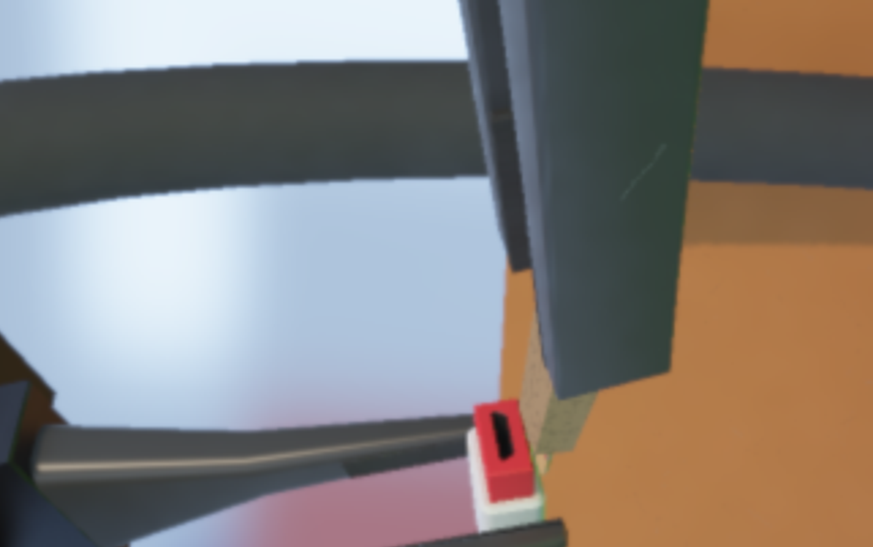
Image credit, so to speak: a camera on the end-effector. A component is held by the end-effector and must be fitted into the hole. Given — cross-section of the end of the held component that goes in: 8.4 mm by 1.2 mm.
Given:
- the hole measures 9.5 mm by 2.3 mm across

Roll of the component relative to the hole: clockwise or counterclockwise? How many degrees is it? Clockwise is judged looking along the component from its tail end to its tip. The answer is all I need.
counterclockwise, 5 degrees

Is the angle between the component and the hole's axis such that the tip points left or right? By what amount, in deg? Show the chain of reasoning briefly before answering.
Tip at (538, 454)
10 mm back along its center line: (550, 410)
If it were straight, that would be at (536, 410)
The difference has a component of 14.3 px right
At about 7.13 px/mm, that's 14.3 / 7.13 = 2.0 mm
Its tail end leans asin(2.0 / 10) = 12° that way, so its tip points left
Answer: left, 12 degrees

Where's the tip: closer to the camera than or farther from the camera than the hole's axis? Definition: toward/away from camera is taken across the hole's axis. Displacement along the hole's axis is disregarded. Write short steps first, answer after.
Tip at (538, 454), hole at (502, 435)
Gap along the axis ≈ 0.4 mm
Pushed straight in, it lands at (538, 456)
Its miss has a component of 23.1 px closer to the camera
Scale that way ≈ 5.26 px/mm
Offset = 23.1 / 5.26 = 4.4 mm
Answer: closer

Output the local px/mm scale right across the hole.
6.7

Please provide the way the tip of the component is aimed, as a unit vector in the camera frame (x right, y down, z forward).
[-0.22, 0.60, 0.77]
